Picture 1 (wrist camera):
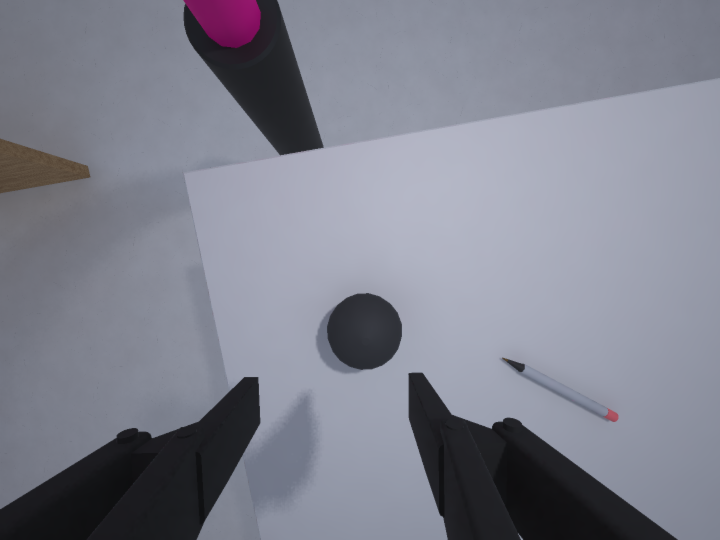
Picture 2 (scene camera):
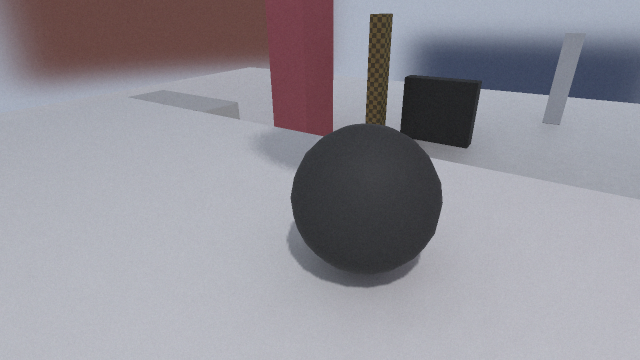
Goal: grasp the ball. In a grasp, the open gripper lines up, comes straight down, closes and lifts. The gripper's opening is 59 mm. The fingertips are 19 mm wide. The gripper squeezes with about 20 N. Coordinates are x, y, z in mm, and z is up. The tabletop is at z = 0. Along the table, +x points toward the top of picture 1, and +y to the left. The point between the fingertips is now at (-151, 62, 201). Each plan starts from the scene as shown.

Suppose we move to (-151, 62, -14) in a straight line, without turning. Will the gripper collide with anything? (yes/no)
yes

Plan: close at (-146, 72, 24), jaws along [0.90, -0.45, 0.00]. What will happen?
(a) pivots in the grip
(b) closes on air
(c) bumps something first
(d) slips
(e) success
c

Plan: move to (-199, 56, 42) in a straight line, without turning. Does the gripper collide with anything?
Yes.

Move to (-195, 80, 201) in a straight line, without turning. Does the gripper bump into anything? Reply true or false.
false
